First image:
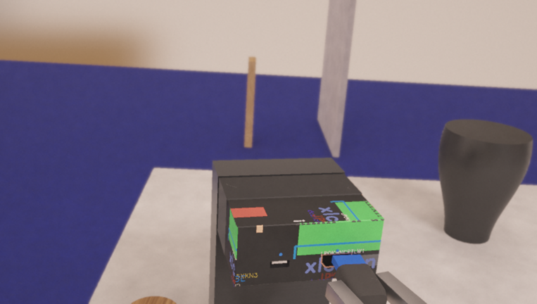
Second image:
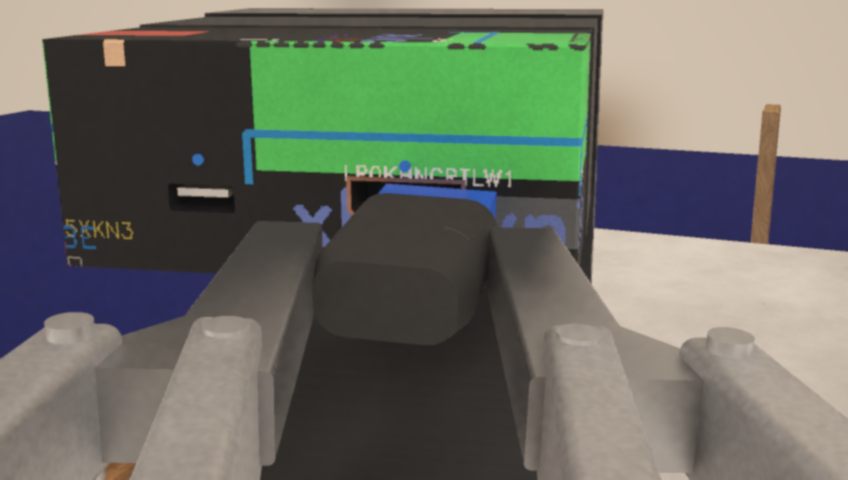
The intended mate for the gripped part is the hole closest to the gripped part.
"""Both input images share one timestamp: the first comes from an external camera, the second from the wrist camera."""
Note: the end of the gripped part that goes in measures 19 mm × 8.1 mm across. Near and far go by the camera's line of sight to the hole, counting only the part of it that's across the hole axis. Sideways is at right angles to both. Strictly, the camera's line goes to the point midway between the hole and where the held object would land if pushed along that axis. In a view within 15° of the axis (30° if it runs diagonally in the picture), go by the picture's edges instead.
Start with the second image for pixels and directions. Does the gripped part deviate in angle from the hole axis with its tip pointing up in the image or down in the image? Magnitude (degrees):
3° up
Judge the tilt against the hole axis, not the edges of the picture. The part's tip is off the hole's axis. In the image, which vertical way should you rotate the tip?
Down
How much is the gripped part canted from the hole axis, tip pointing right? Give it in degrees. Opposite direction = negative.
0
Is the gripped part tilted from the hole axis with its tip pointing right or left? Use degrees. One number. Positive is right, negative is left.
0
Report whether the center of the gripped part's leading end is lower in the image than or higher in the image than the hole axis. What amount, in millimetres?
0.3 mm lower
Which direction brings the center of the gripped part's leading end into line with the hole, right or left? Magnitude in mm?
6.2 mm left
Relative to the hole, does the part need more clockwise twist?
No.
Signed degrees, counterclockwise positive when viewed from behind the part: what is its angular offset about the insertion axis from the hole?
-2
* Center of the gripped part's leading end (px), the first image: [345, 260]
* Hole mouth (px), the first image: [336, 260]
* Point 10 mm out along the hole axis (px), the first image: [341, 268]
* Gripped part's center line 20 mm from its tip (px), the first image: [356, 279]
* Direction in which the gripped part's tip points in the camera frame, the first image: [-0.22, -0.39, 0.89]
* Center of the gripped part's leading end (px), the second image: [440, 210]
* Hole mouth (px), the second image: [405, 206]
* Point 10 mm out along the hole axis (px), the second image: [392, 220]
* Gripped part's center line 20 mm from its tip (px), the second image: [417, 247]
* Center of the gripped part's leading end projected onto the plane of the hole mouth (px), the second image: [441, 209]
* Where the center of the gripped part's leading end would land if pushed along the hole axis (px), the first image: [345, 259]
